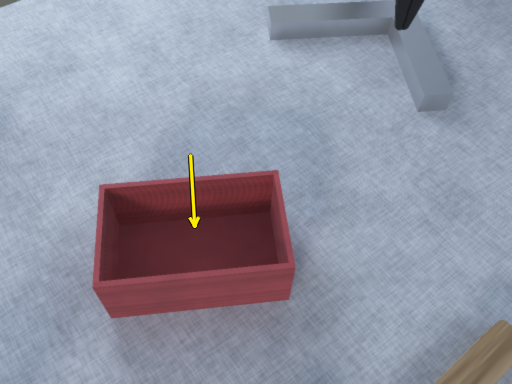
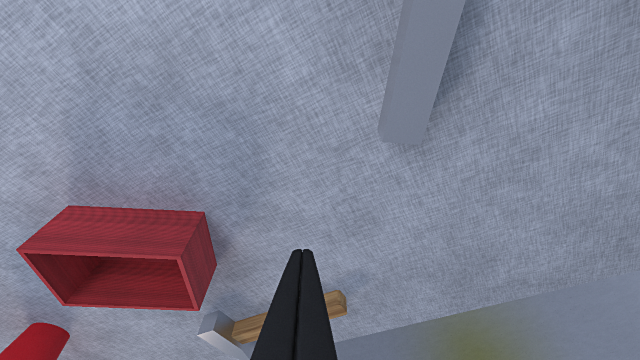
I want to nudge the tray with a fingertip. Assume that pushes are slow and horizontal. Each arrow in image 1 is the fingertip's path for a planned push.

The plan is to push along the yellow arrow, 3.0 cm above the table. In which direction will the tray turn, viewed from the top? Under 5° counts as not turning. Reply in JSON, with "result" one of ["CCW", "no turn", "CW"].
{"result": "no turn"}
